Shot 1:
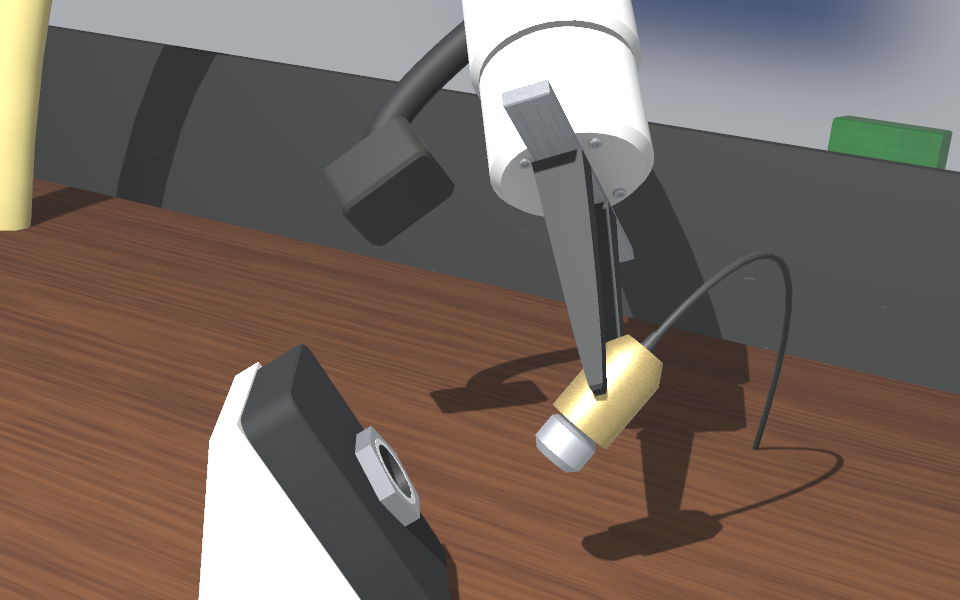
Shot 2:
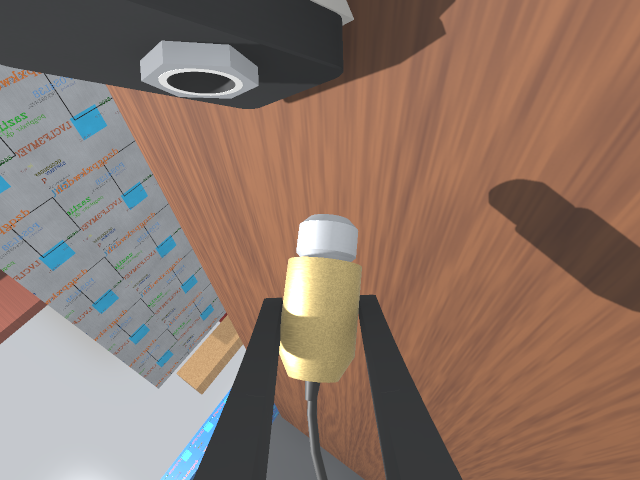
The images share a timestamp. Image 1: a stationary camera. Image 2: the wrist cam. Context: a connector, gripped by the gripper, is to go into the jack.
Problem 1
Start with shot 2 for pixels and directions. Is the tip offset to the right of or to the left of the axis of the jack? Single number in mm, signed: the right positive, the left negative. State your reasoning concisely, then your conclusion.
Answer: Tip at (329, 220), jack at (201, 83)
Gap along the axis ≈ 40.7 mm
Pushed straight in, it lands at (325, 86)
Its miss has a component of 123.6 px to the right
Scale that way ≈ 3.4 px/mm
Offset = 123.6 / 3.4 = 36.4 mm
Answer: 36.4

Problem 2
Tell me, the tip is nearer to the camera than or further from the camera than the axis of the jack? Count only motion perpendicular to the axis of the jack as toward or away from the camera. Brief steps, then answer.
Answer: Shot 2: tip at (329, 220), jack at (201, 83)
Shot 1: tip at (551, 459), jack at (395, 471)
Let g be the gap along the axis, d the offset away from shot 2's camera, and s the offset to the right in shot 2
s ≈ 36.3 mm
In shot 2 it looks 37.6 mm out along the axis: 0.95 g + 0.3 d - 0.05 s = 37.6
In shot 1 it looks 22.6 mm across the axis (down is positive): 0.81 d + 0.58 s = 22.6
Solving: g = 40.9 mm, d = 1.9 mm
Answer: further

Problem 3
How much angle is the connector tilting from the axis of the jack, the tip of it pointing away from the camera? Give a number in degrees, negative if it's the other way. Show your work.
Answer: If it were straight, the connector would be seen about 92° from end-on
It's seen about 75° from end-on
Its tail end leans 92 - 75 = 17° nearer to the camera, so its tip points further from the camera
Answer: 17

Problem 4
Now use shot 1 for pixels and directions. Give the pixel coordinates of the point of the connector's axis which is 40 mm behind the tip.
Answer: (631, 365)

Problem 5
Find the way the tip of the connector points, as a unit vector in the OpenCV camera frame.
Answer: [-0.65, 0.76, 0.03]

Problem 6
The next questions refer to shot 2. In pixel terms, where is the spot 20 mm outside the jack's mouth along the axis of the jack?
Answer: (205, 153)

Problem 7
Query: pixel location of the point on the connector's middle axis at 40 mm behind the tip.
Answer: (315, 352)

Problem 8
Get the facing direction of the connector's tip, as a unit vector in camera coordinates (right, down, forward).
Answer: [0.11, -0.97, 0.21]

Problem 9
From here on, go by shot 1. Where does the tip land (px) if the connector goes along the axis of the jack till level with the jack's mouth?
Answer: (445, 522)

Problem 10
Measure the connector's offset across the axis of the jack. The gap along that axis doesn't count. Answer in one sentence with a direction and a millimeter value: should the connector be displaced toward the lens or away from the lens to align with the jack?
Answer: It should be displaced 29.1 mm toward the lens.

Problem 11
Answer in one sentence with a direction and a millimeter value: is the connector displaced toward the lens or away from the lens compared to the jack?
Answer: It is displaced 29.1 mm away from the lens.

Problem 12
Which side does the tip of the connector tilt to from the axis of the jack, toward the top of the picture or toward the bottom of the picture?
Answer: down

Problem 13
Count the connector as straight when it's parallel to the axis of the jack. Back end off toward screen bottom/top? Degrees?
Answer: Toward screen top, 19°
